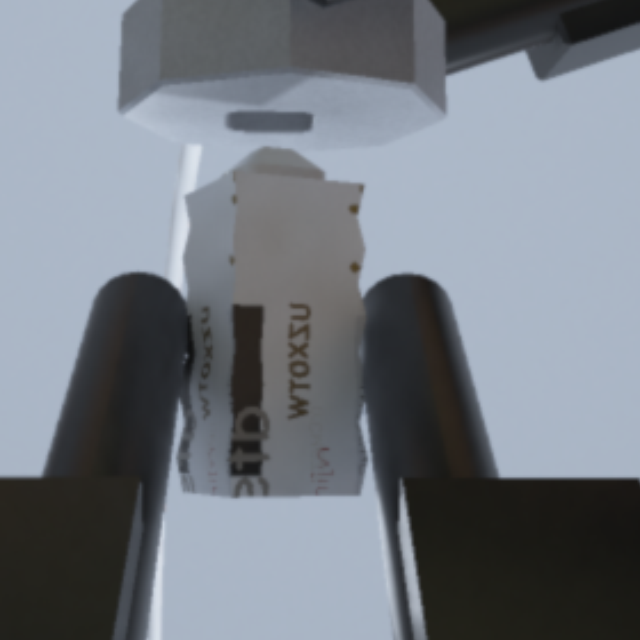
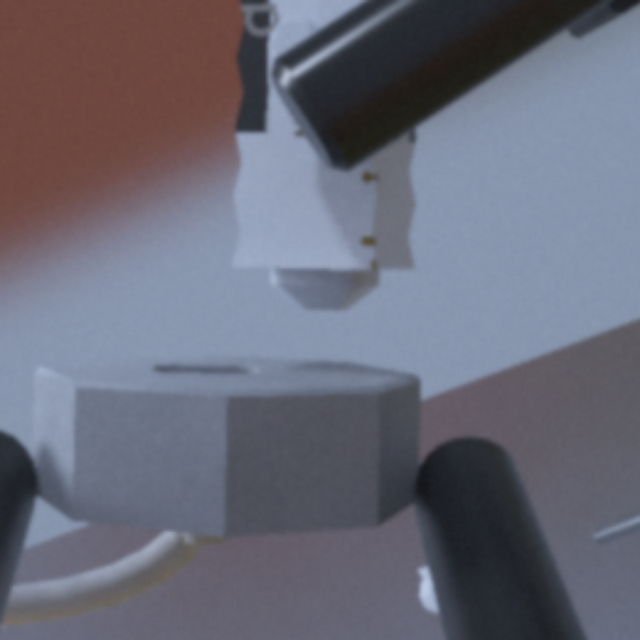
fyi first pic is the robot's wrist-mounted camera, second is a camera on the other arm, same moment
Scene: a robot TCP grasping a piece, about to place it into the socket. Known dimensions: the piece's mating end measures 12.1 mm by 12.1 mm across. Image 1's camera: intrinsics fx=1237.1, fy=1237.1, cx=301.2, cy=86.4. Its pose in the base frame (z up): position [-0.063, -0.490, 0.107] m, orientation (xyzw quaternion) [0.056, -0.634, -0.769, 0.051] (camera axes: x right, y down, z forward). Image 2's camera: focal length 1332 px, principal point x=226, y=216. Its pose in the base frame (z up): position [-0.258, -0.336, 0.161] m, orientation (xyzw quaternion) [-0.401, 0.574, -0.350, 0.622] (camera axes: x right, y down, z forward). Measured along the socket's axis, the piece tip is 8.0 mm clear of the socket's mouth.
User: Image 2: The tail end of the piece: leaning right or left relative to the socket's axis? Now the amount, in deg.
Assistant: 0.0°
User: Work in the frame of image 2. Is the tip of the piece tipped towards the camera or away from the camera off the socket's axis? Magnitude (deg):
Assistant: 0.0°
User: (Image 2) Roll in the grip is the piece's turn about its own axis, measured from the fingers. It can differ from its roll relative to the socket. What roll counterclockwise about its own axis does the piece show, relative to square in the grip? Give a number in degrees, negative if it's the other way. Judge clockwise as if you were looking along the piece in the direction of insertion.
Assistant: -23.9
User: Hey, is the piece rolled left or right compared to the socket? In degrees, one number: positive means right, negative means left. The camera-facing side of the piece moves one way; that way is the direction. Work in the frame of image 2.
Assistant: -22.4
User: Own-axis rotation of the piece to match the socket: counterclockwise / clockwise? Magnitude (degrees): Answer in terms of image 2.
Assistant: Counterclockwise, 22.4°
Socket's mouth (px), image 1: x=269, y=122
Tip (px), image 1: x=272, y=151
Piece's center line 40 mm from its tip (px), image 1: x=269, y=452
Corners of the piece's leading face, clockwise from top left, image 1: x=248, y=153, x=263, y=146, x=296, y=149, x=281, y=156
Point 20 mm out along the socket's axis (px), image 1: x=268, y=254
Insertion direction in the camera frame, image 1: [0.00, -0.96, 0.27]
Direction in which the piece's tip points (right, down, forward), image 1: [0.00, -0.96, 0.27]
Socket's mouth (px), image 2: x=206, y=368
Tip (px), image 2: x=325, y=309
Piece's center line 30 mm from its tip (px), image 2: x=329, y=78
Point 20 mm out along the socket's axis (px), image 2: x=209, y=214
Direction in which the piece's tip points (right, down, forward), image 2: [-0.02, 1.00, -0.03]
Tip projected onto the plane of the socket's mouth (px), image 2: x=324, y=371
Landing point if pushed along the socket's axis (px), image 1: x=273, y=96
